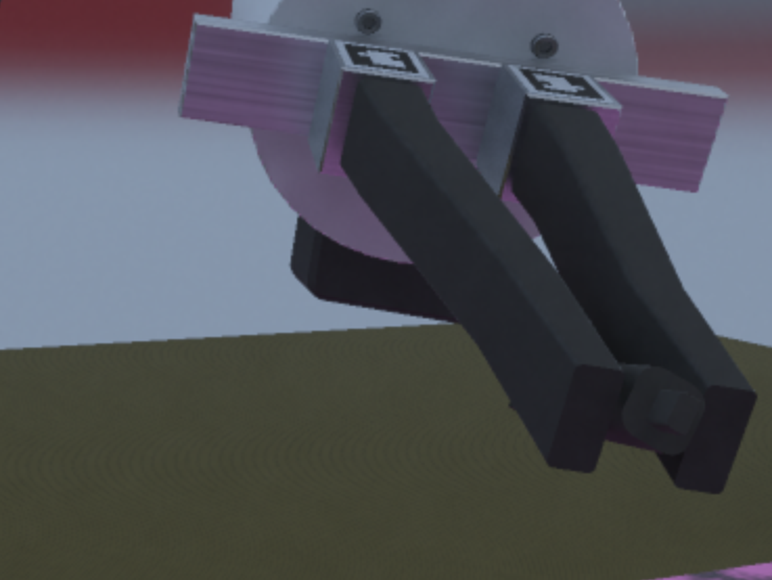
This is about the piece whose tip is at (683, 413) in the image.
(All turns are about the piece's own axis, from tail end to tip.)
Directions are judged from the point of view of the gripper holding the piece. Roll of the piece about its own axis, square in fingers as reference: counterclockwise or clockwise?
Counterclockwise
